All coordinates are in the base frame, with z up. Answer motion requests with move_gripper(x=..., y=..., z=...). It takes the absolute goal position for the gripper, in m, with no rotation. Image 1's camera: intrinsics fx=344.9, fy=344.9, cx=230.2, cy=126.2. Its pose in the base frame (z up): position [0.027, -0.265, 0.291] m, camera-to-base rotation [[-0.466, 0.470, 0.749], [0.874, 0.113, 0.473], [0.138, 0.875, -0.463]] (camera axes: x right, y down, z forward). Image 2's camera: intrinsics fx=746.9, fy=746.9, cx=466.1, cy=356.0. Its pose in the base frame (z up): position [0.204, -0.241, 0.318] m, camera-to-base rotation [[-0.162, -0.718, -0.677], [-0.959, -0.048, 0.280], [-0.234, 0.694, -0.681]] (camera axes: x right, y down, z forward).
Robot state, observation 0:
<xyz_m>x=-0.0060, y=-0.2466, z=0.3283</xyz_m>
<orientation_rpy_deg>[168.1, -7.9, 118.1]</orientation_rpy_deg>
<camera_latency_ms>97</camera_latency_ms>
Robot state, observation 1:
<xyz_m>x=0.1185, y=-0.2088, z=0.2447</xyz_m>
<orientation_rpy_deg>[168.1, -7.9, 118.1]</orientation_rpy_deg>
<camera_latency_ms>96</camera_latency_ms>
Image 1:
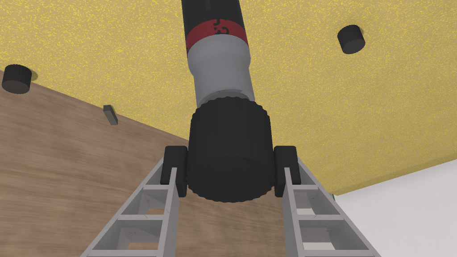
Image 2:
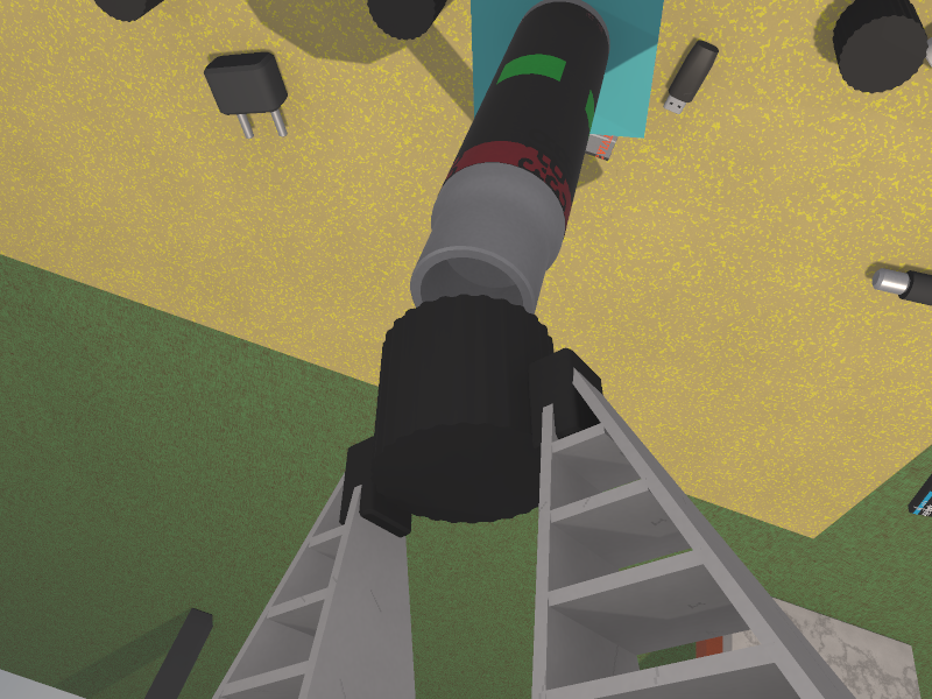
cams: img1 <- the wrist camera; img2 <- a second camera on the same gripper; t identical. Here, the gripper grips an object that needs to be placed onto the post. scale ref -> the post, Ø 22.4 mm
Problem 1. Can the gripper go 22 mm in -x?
move_gripper(x=0.0965, y=-0.2088, z=0.2447)
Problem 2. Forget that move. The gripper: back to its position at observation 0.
move_gripper(x=-0.0060, y=-0.2466, z=0.3283)
